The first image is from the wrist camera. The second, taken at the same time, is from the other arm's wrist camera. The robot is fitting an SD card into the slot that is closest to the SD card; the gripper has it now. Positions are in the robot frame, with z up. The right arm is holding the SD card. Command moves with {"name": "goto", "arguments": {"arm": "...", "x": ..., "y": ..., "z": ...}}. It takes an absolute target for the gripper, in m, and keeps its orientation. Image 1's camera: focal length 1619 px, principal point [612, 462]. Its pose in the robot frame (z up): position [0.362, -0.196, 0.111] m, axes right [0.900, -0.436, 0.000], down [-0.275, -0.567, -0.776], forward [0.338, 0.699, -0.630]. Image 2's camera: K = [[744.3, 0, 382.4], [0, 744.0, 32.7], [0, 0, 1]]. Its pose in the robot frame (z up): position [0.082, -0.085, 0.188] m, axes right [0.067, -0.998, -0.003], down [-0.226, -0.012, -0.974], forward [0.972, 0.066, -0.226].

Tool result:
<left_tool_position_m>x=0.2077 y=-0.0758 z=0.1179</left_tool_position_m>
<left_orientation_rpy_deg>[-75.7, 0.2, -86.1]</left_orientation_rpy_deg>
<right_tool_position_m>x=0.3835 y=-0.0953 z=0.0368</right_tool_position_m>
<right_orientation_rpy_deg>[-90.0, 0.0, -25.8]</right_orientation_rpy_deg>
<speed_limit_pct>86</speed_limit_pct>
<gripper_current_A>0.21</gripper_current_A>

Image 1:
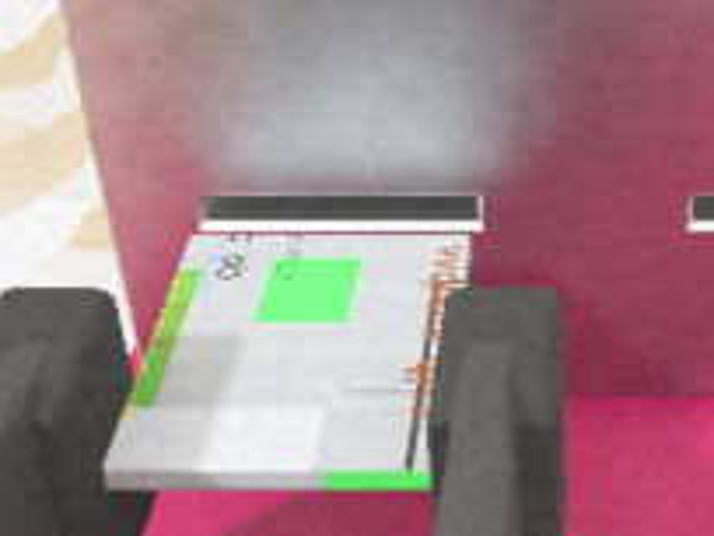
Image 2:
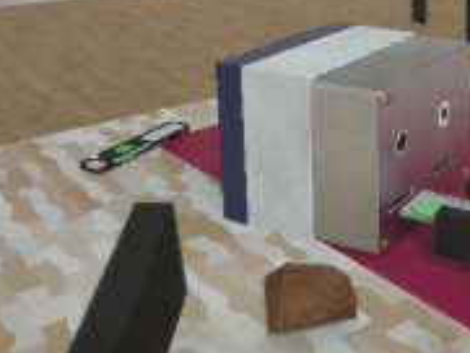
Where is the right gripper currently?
x=0.3835 y=-0.0953 z=0.0368
